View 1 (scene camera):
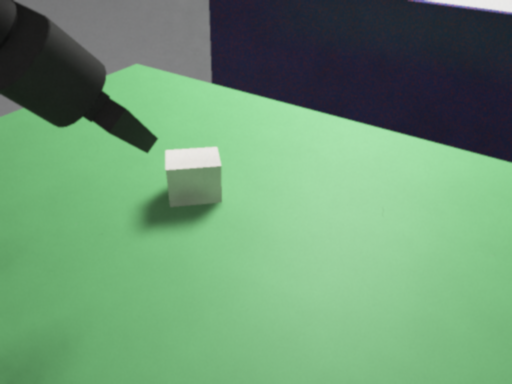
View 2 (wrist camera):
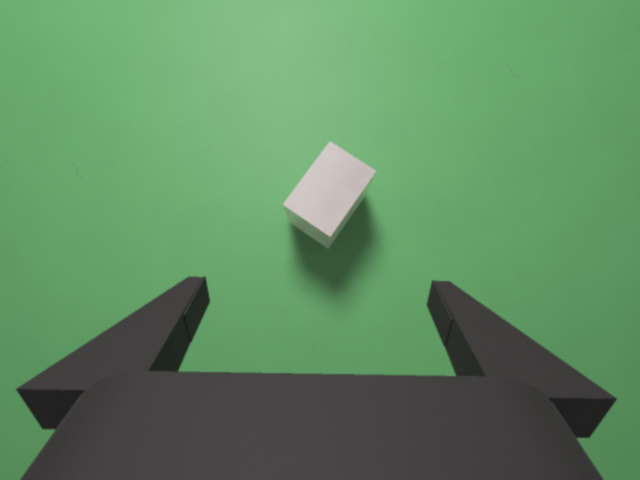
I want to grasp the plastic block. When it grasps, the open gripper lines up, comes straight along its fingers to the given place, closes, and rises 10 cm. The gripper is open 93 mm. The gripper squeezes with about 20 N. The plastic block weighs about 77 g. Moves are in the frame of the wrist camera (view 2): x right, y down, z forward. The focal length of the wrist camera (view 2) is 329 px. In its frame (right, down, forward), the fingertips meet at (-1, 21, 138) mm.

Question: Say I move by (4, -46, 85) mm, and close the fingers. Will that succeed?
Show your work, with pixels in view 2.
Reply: Open fingertips: (256, 202) and (393, 204)
Their height above the table: 29 mm
Way in: clear.
The fingers overlap it by 26 mm from their tips.
Width at the pads: 50 mm
Once gripped, the pads press on it about 10° from head-on.
Weight: about 77 g
Center of mass: (328, 198)
The pads can hold that.
Answer: Yes.

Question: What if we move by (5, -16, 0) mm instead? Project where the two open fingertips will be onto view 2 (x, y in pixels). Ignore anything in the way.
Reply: (220, 251) and (441, 255)

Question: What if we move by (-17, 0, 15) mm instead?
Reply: (183, 284) and (382, 287)

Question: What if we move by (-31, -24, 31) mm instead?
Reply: (168, 232) and (348, 235)

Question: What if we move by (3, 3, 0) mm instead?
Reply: (214, 296) and (435, 300)

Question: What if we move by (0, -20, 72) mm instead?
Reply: (246, 240) and (391, 243)

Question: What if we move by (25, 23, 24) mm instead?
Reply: (274, 328) and (463, 331)

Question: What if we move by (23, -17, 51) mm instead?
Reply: (277, 245) and (439, 248)

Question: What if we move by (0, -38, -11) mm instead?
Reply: (198, 194) and (438, 198)
